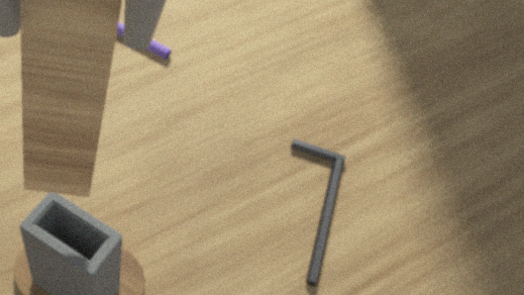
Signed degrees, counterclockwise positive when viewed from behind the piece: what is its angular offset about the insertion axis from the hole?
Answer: +30
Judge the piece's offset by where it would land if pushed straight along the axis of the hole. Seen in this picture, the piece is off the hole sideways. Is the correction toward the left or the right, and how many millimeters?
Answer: Toward the right, 2.0 mm
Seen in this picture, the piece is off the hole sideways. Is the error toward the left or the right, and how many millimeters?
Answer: Toward the left, 2.0 mm
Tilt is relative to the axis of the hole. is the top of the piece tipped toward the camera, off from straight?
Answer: yes
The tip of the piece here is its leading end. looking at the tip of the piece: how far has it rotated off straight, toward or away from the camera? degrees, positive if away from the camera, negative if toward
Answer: +3°
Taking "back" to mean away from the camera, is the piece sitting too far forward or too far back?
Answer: too far back
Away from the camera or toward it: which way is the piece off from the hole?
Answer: away
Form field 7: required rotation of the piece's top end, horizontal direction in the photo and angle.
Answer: Left, 5°
